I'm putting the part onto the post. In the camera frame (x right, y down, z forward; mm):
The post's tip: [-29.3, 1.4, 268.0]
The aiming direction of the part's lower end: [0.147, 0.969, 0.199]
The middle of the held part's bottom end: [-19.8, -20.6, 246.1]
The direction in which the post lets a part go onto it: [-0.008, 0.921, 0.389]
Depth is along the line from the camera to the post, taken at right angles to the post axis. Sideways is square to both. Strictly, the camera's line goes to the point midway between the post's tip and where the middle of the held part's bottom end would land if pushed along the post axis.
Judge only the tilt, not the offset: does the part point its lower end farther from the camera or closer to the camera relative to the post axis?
closer
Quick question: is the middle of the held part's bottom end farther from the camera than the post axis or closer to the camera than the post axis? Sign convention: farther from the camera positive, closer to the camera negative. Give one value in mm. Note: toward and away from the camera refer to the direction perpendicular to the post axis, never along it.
-12.5
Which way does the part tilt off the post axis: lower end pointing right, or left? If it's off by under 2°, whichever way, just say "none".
right
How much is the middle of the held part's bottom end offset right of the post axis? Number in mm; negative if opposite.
+8.2
